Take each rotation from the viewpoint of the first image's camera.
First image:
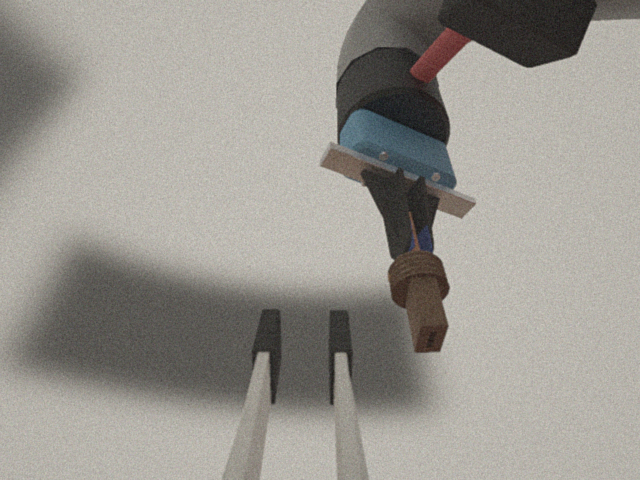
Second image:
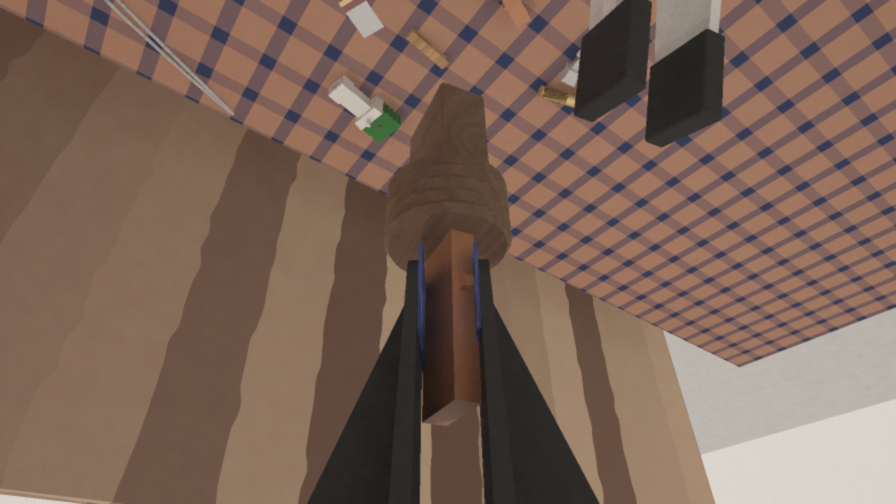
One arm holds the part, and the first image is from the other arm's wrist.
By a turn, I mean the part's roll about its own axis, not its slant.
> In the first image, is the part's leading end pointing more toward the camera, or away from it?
toward
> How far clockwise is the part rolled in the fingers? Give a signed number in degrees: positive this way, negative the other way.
-25
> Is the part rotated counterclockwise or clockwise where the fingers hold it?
counterclockwise
